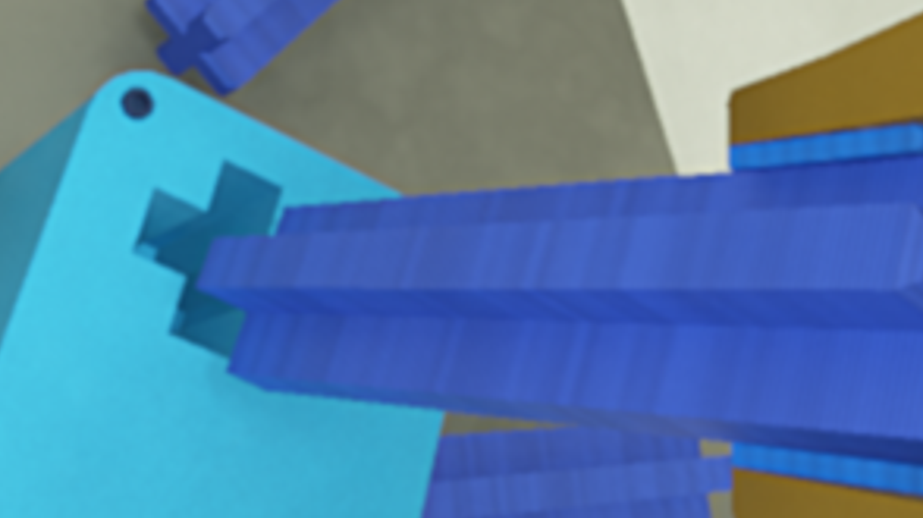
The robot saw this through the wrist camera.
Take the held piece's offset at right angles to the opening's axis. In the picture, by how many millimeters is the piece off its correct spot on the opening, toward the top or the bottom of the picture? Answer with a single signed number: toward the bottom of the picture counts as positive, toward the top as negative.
+6.6 mm
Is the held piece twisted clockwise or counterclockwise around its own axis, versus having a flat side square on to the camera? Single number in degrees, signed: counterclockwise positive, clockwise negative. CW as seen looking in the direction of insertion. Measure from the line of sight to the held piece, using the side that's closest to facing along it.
-22
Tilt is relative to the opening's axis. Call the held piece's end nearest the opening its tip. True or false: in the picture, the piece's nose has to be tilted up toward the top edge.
False
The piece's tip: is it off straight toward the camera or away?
Toward, by 2°.
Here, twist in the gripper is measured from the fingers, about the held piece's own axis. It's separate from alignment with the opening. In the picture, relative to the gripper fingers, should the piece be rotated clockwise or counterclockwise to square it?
It should be rotated counterclockwise.
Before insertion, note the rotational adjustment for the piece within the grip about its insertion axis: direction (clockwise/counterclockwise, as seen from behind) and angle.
Counterclockwise, 22°
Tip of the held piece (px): [269, 297]
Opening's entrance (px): [227, 257]
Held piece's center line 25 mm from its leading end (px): [398, 299]
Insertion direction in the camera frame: [-0.48, 0.25, 0.84]
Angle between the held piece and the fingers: 8°
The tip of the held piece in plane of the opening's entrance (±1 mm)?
No
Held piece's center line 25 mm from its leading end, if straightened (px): [377, 259]
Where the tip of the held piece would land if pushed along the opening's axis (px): [240, 308]
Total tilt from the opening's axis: 12°
